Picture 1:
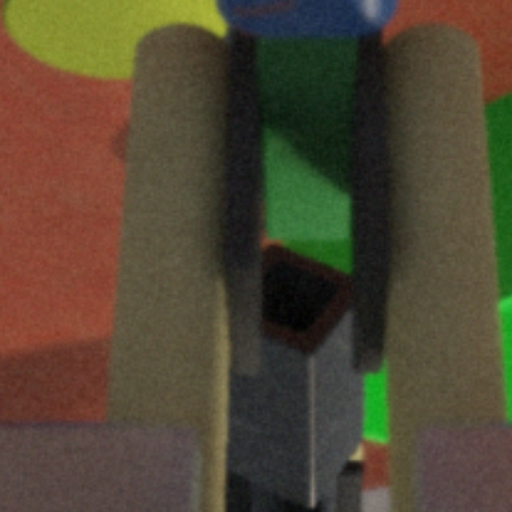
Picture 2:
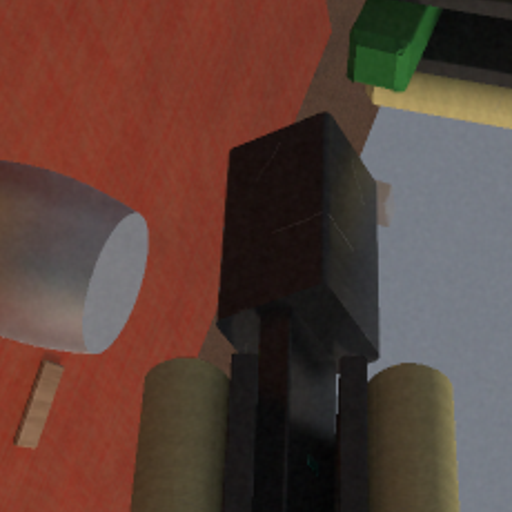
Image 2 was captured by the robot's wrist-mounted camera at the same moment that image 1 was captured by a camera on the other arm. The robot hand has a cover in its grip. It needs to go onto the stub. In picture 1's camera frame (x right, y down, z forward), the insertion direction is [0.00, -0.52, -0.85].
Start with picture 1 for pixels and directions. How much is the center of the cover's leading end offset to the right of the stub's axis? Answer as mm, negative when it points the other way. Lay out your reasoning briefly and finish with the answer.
Leading end at (289, 296), stub at (306, 210)
Gap along the axis ≈ 20.5 mm
Pushed straight on, it lands at (287, 192)
Its miss has a component of 18.5 px to the left
Scale that way ≈ 11.42 px/mm
Offset = 18.5 / 11.42 = 1.6 mm
Final answer: -1.6

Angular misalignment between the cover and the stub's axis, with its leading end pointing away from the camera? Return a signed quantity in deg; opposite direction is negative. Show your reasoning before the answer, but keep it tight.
Leading end at (289, 296)
30 mm back along its center line: (293, 484)
If it were straight, that would be at (292, 413)
The difference has a component of 75.3 px nearer to the camera
At about 8.47 px/mm, that's 75.3 / 8.47 = 8.9 mm
Its rear end leans asin(8.9 / 30) = 17° that way, so its leading end points further from the camera
Final answer: 17

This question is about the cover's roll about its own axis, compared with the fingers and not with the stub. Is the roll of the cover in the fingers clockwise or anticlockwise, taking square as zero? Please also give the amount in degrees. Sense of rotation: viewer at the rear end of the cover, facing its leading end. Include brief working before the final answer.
Across its leading end, its midline runs from (239, 274) to (341, 318)
Square in the fingers, that would run from (230, 295) to (349, 296)
So it's rolled about 29° anticlockwise
Final answer: Anticlockwise, 29 degrees

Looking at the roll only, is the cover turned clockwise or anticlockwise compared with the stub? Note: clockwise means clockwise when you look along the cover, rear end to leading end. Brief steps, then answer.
Across its leading end, its midline runs from (239, 274) to (341, 318)
Matched to the stub, that would run from (230, 296) to (349, 295)
So it's rolled about 30° anticlockwise
Final answer: Anticlockwise

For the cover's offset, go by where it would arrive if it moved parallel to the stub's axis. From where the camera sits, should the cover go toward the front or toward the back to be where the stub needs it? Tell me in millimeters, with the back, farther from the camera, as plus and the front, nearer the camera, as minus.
-1.8 mm

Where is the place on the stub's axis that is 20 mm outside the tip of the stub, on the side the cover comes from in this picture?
(306, 310)

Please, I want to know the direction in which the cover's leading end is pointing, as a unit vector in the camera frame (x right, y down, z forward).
[-0.01, -0.75, -0.66]

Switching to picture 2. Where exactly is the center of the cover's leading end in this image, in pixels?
(303, 167)

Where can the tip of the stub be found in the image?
(375, 67)

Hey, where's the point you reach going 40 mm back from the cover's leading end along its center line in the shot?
(294, 480)

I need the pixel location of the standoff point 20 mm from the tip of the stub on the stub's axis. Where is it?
(320, 181)

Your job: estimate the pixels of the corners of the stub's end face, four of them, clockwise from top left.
(352, 40), (402, 51), (397, 93), (348, 82)

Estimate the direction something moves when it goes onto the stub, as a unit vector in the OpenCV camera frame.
[0.33, -0.73, 0.60]

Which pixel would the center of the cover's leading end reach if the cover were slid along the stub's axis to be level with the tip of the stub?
(361, 51)
